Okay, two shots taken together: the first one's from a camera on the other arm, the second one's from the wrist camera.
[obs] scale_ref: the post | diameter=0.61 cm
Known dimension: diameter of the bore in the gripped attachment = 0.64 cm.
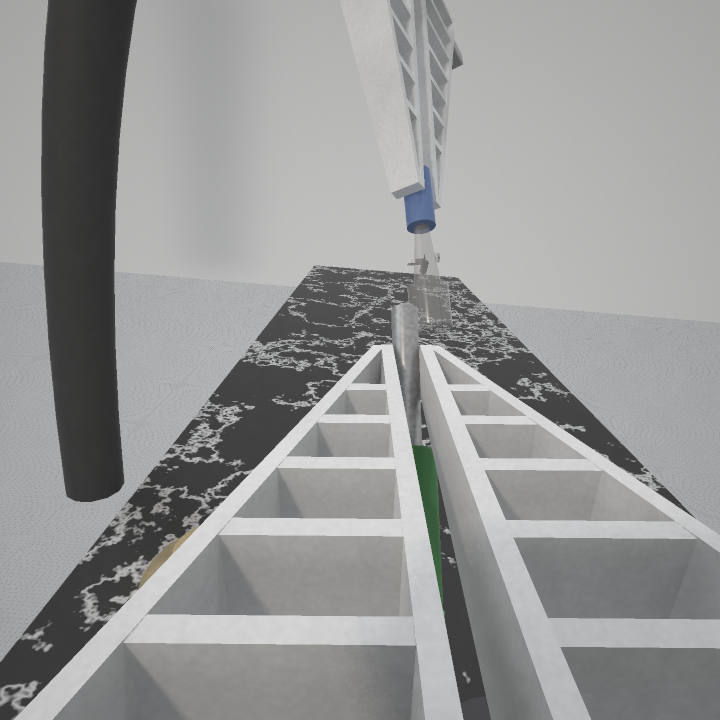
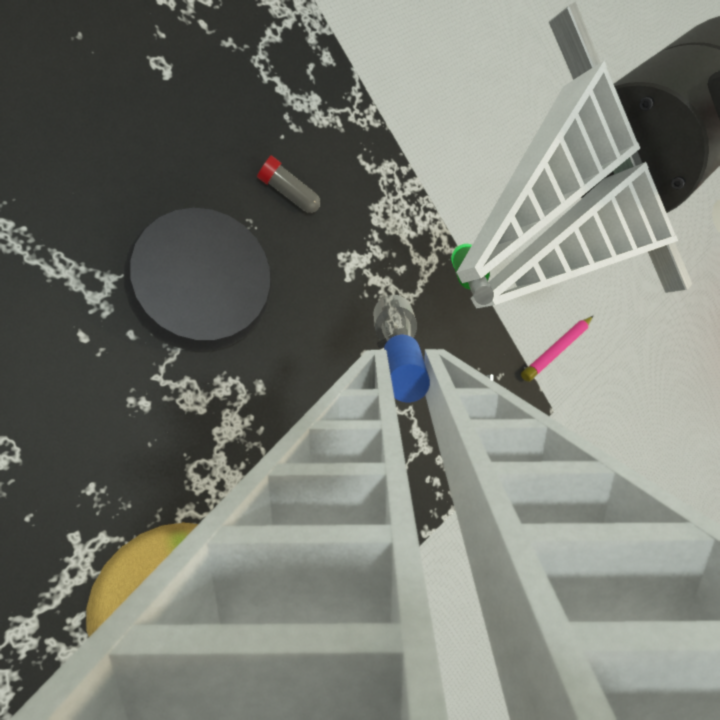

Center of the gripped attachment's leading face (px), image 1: (432, 329)
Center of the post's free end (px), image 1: (404, 309)
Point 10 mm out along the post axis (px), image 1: (403, 271)
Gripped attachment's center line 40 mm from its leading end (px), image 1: (419, 205)
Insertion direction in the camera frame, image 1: [-0.01, 0.95, -0.33]
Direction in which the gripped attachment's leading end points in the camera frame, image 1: [0.07, 0.97, -0.23]
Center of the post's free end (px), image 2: (484, 295)
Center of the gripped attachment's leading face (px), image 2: (392, 313)
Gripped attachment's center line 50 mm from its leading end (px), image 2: (408, 380)
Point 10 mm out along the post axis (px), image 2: (488, 303)
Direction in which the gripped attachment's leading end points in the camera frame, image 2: [0.00, -0.38, 0.93]
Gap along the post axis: 6.0 mm
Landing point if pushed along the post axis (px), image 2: (394, 308)
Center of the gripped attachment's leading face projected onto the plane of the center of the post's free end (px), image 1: (432, 348)

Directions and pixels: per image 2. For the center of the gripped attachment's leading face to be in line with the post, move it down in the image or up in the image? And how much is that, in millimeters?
Up, 5.0 mm

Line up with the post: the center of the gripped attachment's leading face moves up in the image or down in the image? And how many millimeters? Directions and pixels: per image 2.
Up, 5.0 mm

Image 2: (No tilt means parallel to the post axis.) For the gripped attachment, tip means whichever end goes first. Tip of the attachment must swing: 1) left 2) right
2

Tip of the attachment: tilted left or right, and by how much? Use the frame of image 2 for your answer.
Left by 7°

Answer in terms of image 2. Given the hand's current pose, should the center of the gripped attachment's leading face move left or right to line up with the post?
Right

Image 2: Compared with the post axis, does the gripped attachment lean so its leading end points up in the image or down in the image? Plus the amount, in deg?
Up, 1°

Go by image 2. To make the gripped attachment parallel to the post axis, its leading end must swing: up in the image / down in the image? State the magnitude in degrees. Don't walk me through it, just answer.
Down, 1°

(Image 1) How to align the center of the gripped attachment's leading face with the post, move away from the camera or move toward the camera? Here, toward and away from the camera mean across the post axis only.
Toward

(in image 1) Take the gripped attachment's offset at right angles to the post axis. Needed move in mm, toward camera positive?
27.4 mm
